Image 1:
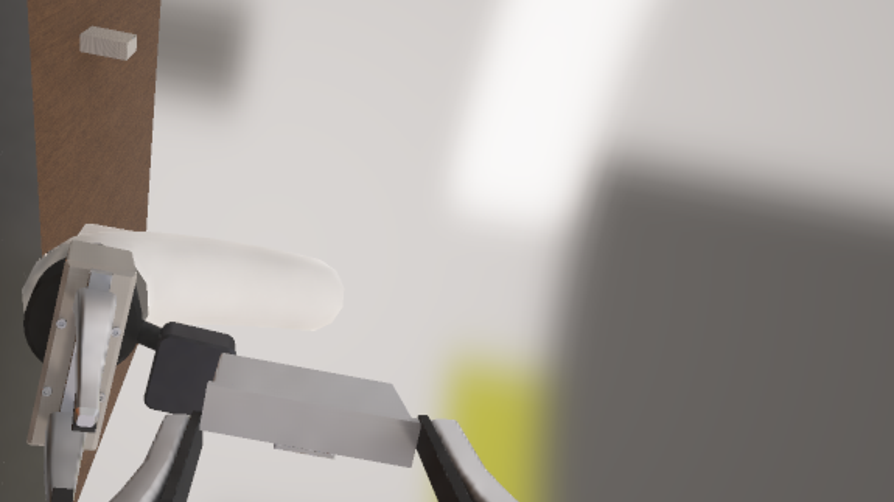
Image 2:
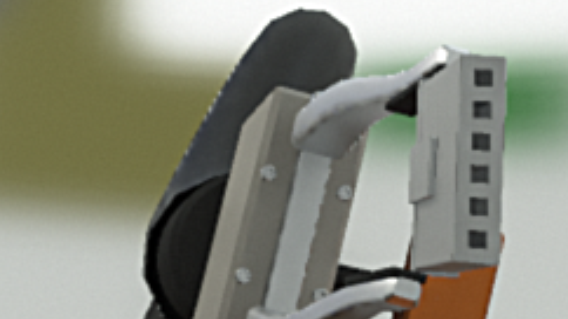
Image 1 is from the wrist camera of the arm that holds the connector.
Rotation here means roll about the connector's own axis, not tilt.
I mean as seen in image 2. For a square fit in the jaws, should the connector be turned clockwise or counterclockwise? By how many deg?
clockwise, 10°
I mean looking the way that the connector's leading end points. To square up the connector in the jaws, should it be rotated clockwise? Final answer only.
no
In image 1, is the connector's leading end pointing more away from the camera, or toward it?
away
